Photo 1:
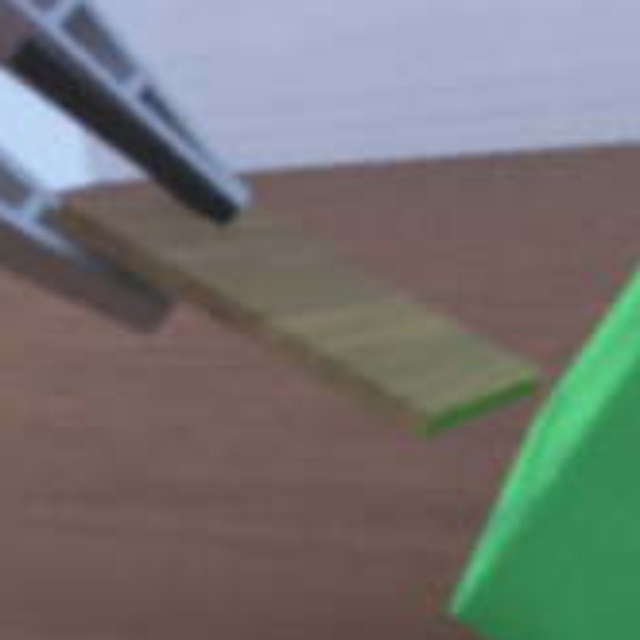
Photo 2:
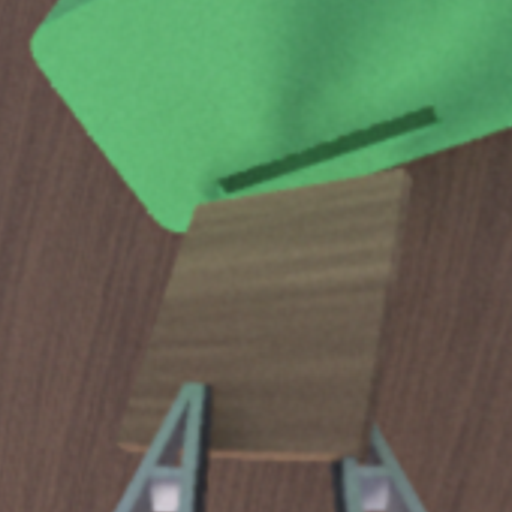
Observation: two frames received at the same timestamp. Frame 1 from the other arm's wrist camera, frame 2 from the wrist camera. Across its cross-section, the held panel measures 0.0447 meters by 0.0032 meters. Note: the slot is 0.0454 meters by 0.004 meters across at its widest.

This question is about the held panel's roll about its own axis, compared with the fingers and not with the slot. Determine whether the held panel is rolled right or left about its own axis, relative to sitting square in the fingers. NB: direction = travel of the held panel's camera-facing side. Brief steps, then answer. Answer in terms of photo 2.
Across its leading end, its midline runs from (200, 208) to (408, 172)
Square in the fingers, that would run from (180, 171) to (415, 213)
So it's rolled about 30° left
So: left
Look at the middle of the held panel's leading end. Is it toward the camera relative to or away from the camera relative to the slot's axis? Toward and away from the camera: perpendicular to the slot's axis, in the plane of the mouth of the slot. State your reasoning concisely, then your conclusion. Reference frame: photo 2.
Photo 2: leading end at (296, 192), slot at (323, 154)
Photo 1: leading end at (488, 403), slot at (538, 443)
Let g be the gap along the axis, d the offset away from photo 2's camera, and s the offset to the right in photo 2
s ≈ -4.3 mm
In photo 2 it looks 7.4 mm out along the axis: 0.61 g + 0.79 d + 0.02 s = 7.4
In photo 1 it looks 7.7 mm out along the axis: 1.0 g + 0.04 d - 0.04 s = 7.7
Solving: g = 7.4 mm, d = 3.8 mm
So: away
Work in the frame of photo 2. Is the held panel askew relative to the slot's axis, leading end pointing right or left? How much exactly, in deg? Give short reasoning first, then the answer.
Leading end at (296, 192)
50 mm back along its center line: (231, 448)
If it were straight, that would be at (266, 423)
The difference has a component of 34.7 px left
At about 6.84 px/mm, that's 34.7 / 6.84 = 5.1 mm
Its back end leans asin(5.1 / 50) = 6° that way, so its leading end points right
So: right, 6°
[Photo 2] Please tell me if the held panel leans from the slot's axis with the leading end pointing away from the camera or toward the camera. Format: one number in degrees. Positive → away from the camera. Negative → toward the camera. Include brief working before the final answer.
If it were straight, the held panel would be seen about 41° from end-on
It's seen about 54° from end-on
Its back end leans 54 - 41 = 13° away from the camera, so its leading end points toward the camera
So: -13
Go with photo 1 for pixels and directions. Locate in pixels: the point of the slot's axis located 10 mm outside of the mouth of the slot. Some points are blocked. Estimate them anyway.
(469, 395)
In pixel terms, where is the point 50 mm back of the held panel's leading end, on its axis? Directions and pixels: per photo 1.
(154, 212)
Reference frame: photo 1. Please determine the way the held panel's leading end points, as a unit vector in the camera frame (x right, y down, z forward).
[0.86, 0.48, -0.18]
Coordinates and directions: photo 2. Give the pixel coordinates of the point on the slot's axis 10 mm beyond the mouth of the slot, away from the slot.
(320, 189)
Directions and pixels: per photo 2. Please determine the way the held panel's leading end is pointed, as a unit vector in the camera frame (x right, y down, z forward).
[0.20, -0.75, 0.62]
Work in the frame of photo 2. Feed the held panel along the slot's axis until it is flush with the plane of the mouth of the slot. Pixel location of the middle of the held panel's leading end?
(299, 167)
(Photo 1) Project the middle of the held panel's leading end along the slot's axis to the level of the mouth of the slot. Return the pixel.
(538, 438)
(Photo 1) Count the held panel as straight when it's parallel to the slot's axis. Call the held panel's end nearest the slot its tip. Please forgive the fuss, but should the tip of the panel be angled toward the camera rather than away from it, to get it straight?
No
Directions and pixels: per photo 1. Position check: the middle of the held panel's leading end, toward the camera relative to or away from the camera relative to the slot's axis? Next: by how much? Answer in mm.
away, 5.6 mm
